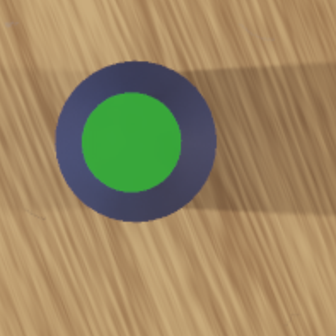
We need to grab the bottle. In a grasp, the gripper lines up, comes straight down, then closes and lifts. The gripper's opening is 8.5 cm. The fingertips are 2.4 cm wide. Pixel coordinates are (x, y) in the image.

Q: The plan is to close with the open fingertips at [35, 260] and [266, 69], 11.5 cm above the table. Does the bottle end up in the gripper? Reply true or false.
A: true
